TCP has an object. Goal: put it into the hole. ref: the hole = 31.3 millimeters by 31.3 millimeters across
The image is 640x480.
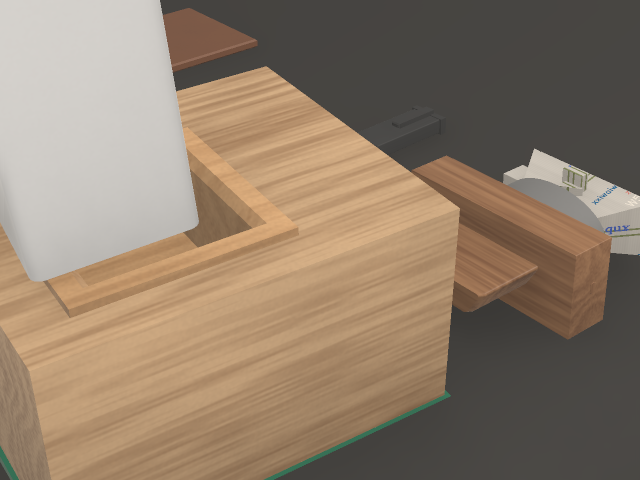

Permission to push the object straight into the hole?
Not yet. Swing the object's back end 5° right, pivoting on its leading end. Twist it 5° counterclockwise, as seen from its back end. Move the object 7.6 mm right and 2.6 mm away from the camera. Then push it straight in.
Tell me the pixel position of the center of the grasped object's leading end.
(92, 212)
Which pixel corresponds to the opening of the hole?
(135, 207)
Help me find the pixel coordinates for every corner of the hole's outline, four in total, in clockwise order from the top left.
(21, 193), (174, 147), (253, 221), (88, 279)
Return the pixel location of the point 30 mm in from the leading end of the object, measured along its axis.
(54, 58)
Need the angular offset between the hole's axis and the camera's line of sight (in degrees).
57°
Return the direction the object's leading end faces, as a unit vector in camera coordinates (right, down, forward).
[0.08, 0.81, 0.58]
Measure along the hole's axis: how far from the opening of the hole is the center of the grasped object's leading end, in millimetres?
1.7 mm
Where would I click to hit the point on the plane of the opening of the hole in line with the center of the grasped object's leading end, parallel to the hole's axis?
(93, 220)
